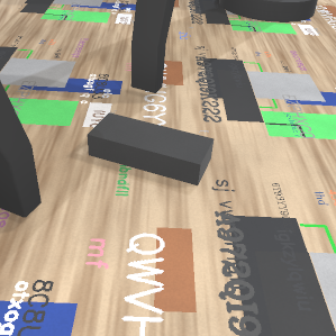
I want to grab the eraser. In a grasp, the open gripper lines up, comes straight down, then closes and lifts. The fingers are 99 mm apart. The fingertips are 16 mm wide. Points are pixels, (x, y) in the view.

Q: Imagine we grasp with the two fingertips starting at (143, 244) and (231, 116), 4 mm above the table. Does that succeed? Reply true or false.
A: true
